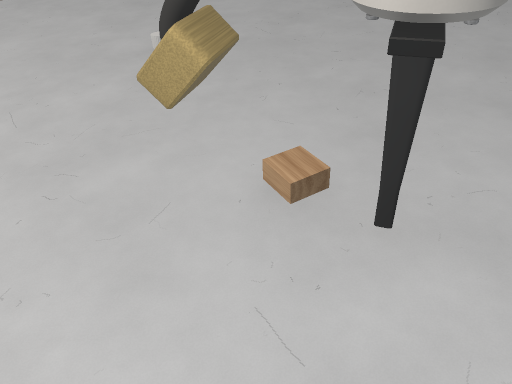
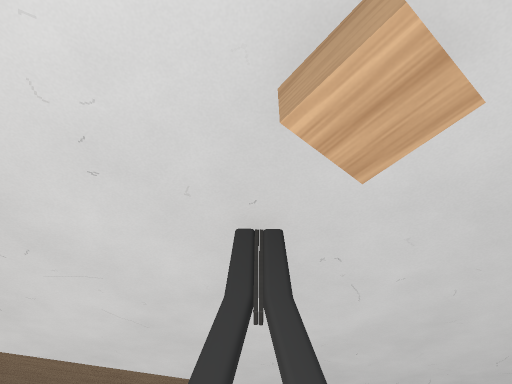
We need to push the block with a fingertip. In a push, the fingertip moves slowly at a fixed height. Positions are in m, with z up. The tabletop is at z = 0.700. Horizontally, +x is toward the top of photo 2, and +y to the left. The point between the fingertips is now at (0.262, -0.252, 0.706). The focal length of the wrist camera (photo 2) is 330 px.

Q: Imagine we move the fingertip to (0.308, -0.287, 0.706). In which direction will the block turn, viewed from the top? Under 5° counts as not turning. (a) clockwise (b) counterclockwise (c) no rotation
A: b

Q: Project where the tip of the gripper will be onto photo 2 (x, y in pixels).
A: (396, 132)

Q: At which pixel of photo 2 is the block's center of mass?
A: (371, 94)

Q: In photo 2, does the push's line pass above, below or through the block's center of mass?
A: Below it

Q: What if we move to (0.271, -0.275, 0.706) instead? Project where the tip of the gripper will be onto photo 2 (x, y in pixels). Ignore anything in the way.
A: (327, 221)
